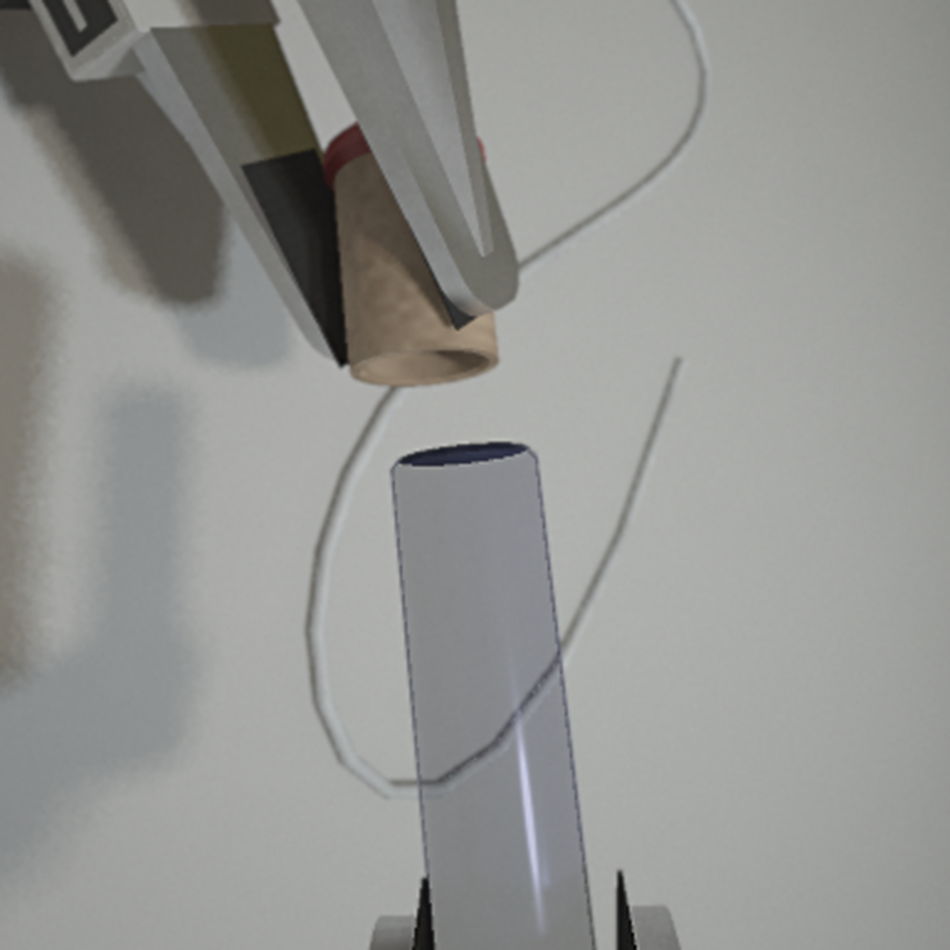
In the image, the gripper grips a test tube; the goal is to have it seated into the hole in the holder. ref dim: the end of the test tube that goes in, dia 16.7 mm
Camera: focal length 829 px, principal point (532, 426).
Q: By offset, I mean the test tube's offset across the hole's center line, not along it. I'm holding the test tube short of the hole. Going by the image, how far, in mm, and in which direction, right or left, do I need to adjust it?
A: 3.9 mm, left

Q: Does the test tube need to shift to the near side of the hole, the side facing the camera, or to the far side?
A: far

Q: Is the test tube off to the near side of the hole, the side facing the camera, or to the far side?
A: near

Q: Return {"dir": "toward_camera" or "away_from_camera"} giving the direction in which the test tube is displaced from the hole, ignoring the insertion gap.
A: {"dir": "toward_camera"}
